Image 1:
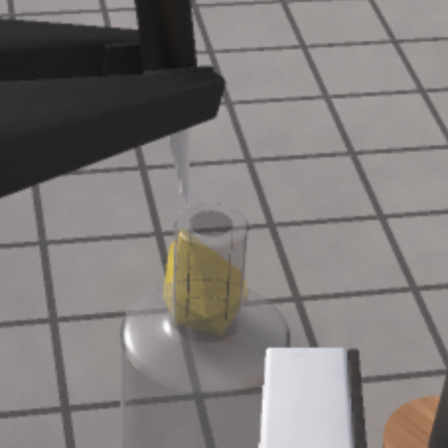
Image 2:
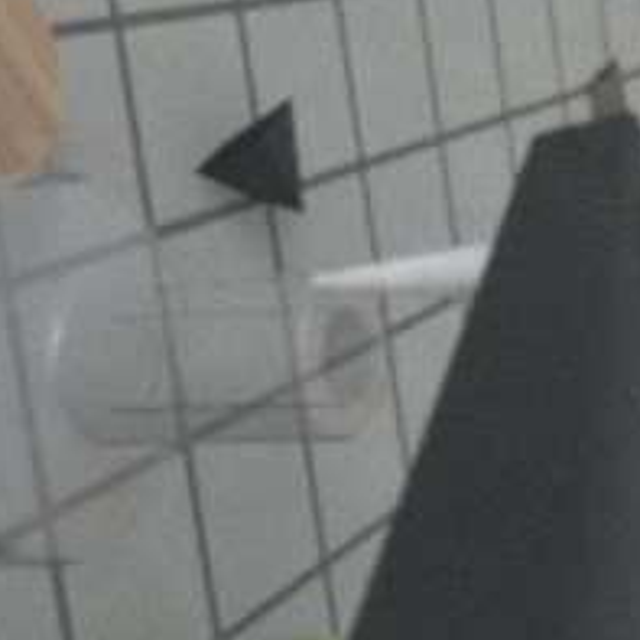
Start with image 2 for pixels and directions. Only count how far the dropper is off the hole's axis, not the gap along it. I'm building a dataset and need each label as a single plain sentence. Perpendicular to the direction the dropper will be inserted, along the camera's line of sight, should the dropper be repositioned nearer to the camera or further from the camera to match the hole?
It should be repositioned further from the camera.
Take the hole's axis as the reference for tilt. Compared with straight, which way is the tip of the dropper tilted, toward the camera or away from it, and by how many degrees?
Away from the camera, 7°
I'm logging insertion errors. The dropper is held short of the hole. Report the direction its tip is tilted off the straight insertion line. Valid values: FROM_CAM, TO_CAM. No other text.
FROM_CAM
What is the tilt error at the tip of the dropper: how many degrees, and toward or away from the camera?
7° away from the camera
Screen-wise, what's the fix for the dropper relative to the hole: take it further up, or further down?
Take it further down on the screen.
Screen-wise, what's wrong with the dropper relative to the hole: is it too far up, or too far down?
It's too far up on the screen.
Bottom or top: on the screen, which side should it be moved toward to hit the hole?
bottom
